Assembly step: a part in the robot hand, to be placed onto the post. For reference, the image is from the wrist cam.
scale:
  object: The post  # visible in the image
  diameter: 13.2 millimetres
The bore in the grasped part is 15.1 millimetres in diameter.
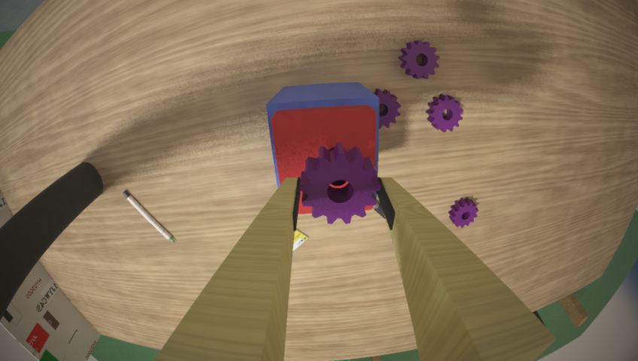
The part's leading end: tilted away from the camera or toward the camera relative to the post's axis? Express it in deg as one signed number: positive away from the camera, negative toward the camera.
0
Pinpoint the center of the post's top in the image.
x=337, y=177
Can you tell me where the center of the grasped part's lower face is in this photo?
x=338, y=177
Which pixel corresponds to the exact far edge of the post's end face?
x=339, y=186
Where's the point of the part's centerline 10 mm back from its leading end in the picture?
x=339, y=185
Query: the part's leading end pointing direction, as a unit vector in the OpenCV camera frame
[-0.01, -0.46, 0.89]
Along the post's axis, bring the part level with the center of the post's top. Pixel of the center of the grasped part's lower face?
x=337, y=175
